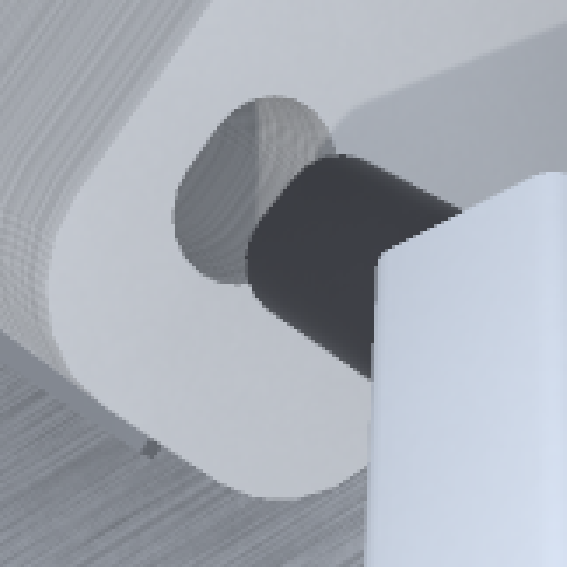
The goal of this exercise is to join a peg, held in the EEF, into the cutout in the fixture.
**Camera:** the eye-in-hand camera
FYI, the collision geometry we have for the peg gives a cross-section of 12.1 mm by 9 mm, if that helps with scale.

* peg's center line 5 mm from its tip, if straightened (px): (356, 255)
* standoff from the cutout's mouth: 6.3 mm
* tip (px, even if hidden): (319, 236)
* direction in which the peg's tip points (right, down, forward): [-0.49, -0.35, 0.80]

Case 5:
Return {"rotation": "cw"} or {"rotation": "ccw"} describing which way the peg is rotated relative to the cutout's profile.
{"rotation": "cw"}
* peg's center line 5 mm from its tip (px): (351, 256)
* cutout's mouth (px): (256, 191)
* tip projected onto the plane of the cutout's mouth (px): (274, 214)
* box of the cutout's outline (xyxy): [174, 96, 335, 283]
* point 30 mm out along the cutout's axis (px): (497, 310)

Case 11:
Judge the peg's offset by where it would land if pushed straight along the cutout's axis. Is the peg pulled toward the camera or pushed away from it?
pushed
